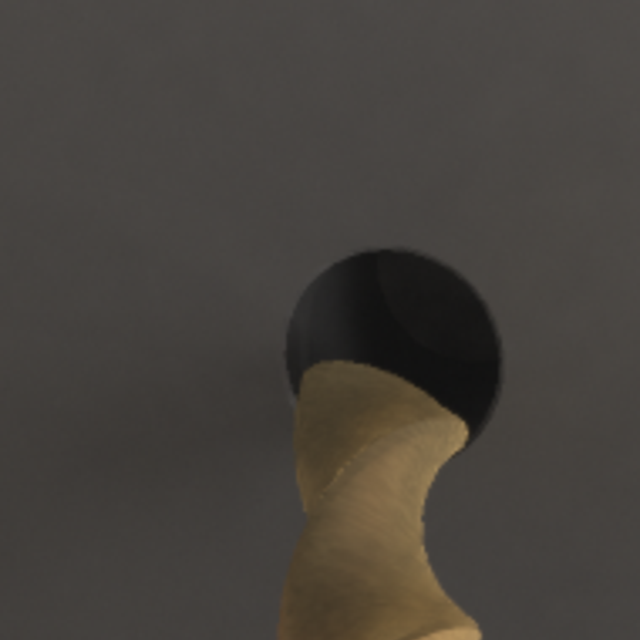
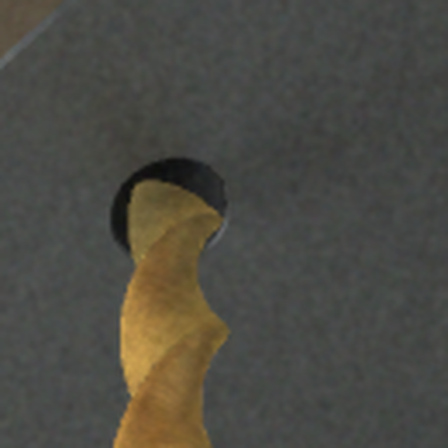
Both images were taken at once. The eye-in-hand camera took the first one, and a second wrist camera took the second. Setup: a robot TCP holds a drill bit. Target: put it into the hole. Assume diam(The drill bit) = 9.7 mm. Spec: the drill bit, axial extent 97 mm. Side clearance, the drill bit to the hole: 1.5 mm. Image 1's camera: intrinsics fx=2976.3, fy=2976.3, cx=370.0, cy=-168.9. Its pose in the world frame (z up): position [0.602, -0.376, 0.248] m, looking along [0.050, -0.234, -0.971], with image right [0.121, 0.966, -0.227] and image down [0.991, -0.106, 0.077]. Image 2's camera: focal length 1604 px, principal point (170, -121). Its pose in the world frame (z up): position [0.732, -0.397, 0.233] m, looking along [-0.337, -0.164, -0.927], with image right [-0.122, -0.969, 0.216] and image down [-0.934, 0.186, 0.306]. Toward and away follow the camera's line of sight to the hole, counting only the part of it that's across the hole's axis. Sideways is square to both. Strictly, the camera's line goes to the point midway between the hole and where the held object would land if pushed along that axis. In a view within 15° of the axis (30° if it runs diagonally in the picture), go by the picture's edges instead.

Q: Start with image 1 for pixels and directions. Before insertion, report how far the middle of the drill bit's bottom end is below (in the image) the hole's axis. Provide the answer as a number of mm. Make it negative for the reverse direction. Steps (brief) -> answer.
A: Leading end at (380, 409), hole at (390, 359)
Gap along the axis ≈ 2.6 mm
Pushed straight in, it lands at (390, 397)
Its miss has a component of 37.7 px down in the image
Scale that way ≈ 17.15 px/mm
Offset = 37.7 / 17.15 = 2.2 mm
Answer: 2.2
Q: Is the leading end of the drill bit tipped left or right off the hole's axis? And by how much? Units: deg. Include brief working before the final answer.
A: Leading end at (380, 409)
20 mm back along its center line: (379, 564)
If it were straight, that would be at (291, 515)
The difference has a component of 85.8 px right
At about 19.52 px/mm, that's 85.8 / 19.52 = 4.4 mm
Its rear end leans asin(4.4 / 20) = 13° that way, so its leading end points left
Answer: 13° left
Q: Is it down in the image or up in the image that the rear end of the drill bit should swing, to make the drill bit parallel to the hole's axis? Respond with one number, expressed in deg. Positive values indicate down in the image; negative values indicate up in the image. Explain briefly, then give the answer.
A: Leading end at (380, 409)
20 mm back along its center line: (379, 564)
If it were straight, that would be at (291, 515)
The difference has a component of 47.0 px down in the image
At about 19.6 px/mm, that's 47.0 / 19.6 = 2.4 mm
Its rear end leans asin(2.4 / 20) = 7° that way, so its leading end points up in the image
Answer: -7
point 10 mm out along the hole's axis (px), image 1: (349, 405)
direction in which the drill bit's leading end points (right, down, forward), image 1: [0.01, -0.20, 0.98]
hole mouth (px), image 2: (170, 212)
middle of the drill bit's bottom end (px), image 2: (175, 206)
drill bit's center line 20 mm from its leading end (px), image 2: (175, 292)
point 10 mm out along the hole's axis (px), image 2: (191, 262)
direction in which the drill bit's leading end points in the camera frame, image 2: [0.01, -0.20, 0.98]
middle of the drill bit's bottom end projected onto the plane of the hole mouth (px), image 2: (170, 194)
